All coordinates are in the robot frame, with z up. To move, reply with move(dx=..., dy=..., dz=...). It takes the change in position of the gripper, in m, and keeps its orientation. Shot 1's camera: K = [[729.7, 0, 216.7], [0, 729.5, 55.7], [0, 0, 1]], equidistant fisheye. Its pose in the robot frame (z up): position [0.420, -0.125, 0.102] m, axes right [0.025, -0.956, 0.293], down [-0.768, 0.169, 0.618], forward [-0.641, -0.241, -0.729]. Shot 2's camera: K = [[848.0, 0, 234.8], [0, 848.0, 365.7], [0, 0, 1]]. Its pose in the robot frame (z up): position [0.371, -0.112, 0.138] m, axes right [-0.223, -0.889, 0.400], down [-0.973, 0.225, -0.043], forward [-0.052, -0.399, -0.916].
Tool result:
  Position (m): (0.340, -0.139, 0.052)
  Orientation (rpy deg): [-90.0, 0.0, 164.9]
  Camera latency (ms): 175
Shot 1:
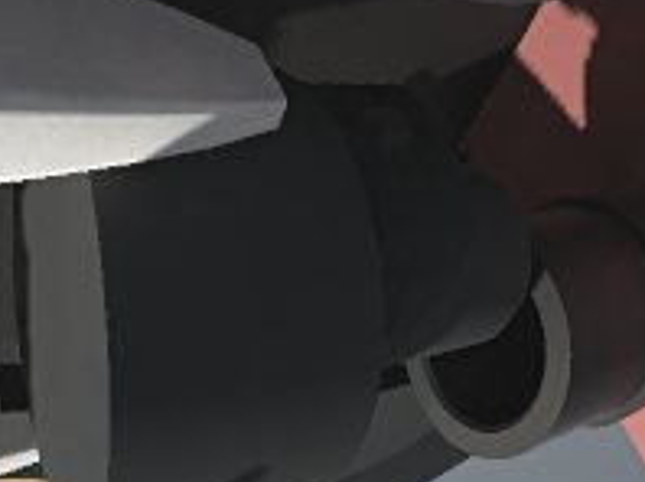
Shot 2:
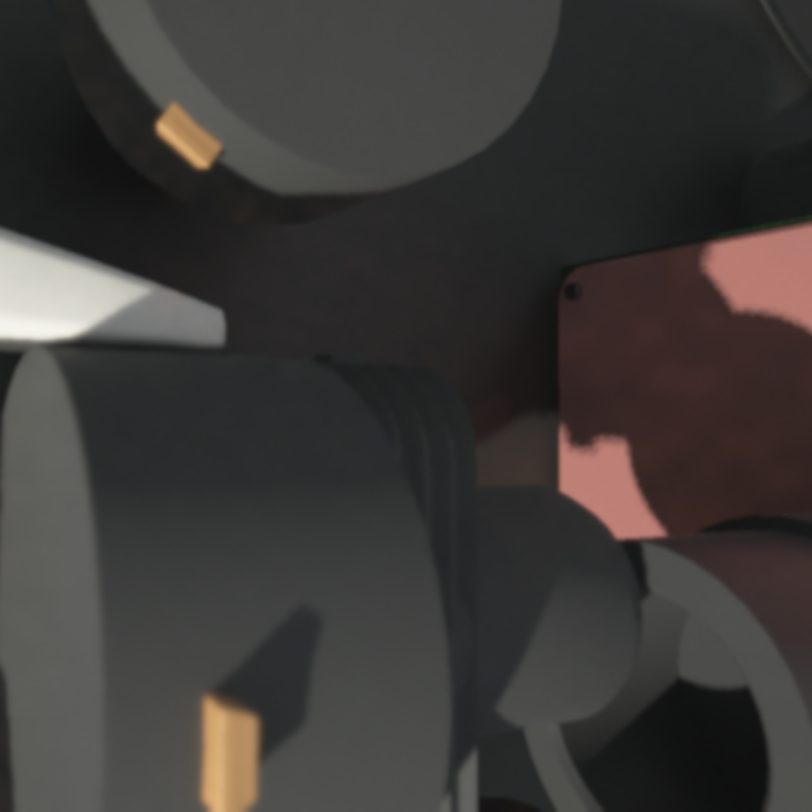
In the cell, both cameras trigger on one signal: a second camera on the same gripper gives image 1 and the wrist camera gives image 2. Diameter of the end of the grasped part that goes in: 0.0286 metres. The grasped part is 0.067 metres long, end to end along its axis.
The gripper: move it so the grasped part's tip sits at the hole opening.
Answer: move(dx=-0.012, dy=0.001, dz=0.010)
